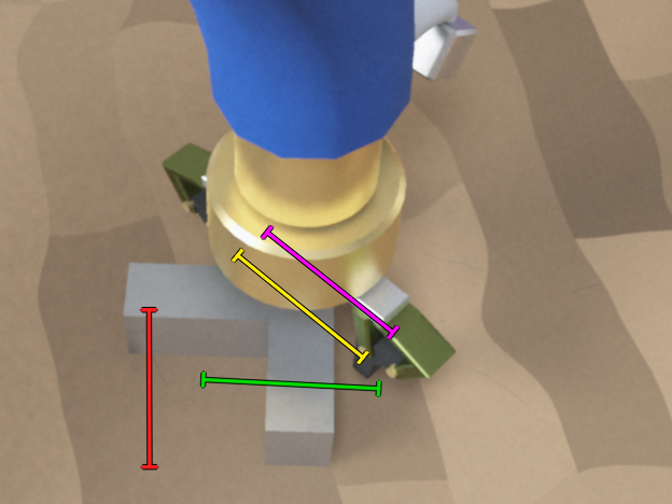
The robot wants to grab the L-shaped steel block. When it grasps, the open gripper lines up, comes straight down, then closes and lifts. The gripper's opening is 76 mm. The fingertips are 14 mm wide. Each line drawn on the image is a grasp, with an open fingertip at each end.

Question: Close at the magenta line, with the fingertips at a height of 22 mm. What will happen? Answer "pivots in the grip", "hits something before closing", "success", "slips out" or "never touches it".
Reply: slips out
